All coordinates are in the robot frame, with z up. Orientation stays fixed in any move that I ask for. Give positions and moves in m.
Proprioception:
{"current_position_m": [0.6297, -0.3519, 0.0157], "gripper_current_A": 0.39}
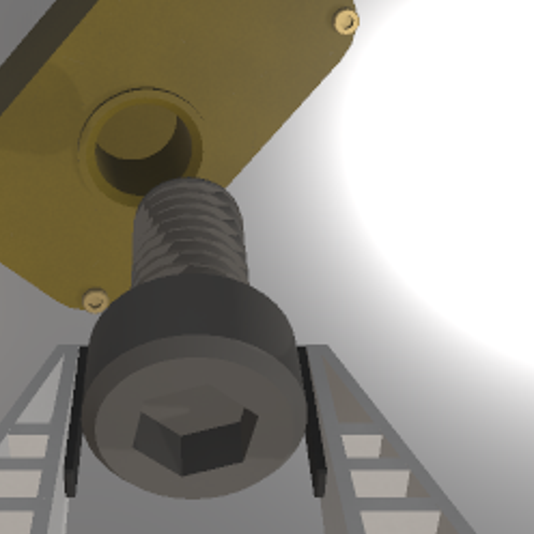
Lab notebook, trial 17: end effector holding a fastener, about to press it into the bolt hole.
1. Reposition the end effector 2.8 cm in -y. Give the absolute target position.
[0.6297, -0.3799, 0.0157]
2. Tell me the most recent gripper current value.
0.39 A
